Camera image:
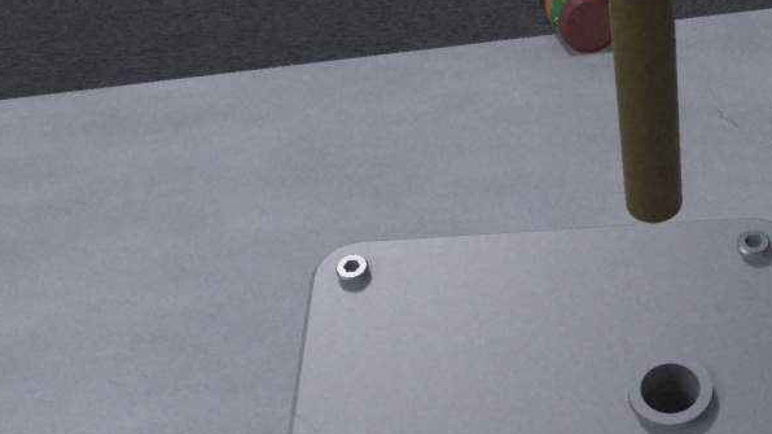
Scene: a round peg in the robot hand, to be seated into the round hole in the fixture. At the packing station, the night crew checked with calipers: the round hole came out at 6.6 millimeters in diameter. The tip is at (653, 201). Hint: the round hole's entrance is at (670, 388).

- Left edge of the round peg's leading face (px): (625, 203)
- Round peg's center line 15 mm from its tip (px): (646, 88)
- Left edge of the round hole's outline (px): (640, 389)
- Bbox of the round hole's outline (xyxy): [640, 363, 700, 413]
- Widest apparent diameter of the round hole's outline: 60 px
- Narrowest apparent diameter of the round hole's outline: 50 px
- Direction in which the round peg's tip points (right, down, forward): [0.08, 0.70, 0.71]
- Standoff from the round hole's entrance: 30.2 mm
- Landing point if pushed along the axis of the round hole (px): (665, 384)
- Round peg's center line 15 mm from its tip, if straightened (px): (646, 88)
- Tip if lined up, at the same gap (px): (659, 205)
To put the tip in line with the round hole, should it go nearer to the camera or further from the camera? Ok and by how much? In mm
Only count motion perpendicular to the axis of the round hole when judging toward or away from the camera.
Nearer, 0.5 mm
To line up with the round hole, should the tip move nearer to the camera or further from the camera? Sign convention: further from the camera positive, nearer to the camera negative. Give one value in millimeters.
-0.5
